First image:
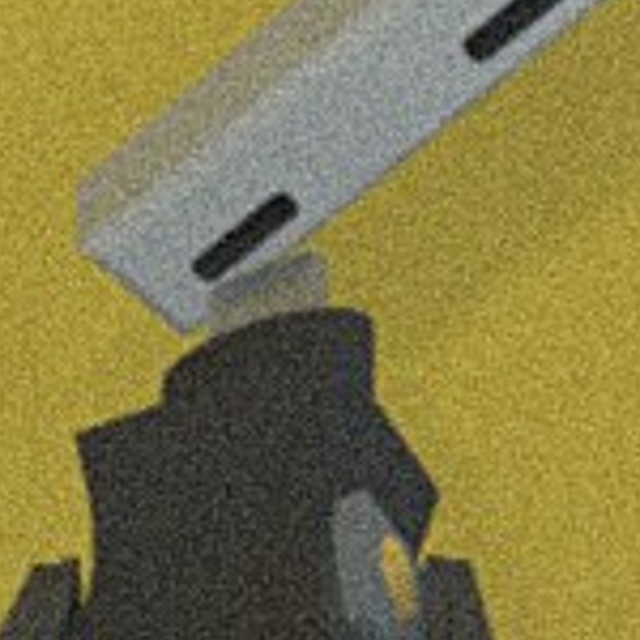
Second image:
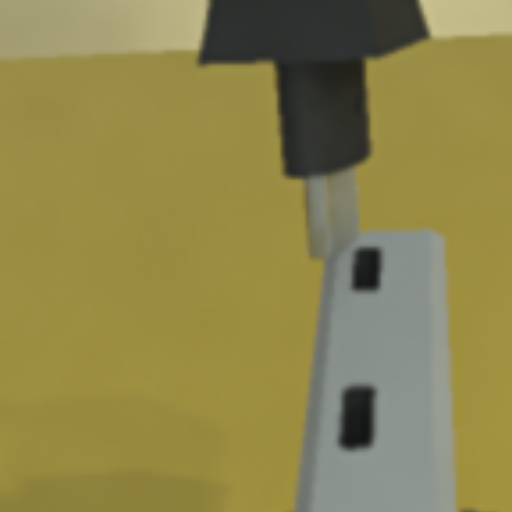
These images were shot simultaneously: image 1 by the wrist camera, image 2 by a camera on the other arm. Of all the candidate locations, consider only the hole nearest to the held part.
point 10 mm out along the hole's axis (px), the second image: [363, 200]
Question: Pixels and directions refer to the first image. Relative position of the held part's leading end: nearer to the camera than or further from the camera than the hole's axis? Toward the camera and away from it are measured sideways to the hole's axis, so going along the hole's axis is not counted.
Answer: further
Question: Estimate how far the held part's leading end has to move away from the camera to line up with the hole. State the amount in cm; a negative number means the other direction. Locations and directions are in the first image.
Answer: -0.4
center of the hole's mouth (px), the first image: [244, 237]
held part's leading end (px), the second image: [335, 248]
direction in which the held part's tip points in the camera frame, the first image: [-0.02, -0.65, 0.76]
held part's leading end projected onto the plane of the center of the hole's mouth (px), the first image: [267, 262]
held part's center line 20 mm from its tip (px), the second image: [324, 100]
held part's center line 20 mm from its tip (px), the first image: [263, 414]
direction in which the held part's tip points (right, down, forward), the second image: [0.06, 0.98, 0.19]
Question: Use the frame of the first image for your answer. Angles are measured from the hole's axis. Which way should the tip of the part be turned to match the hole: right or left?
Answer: Left
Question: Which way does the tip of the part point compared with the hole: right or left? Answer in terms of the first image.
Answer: Right
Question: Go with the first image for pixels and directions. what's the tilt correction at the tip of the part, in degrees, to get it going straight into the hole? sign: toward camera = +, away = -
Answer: -8°
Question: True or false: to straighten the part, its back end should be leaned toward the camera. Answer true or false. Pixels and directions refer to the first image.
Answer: true
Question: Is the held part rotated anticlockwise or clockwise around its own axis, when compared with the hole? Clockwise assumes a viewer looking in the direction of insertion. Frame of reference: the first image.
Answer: clockwise
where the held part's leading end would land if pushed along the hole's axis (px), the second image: [336, 268]
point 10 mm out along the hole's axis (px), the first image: [254, 289]
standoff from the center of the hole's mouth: 0.3 cm
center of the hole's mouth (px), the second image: [366, 268]
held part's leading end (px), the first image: [270, 278]
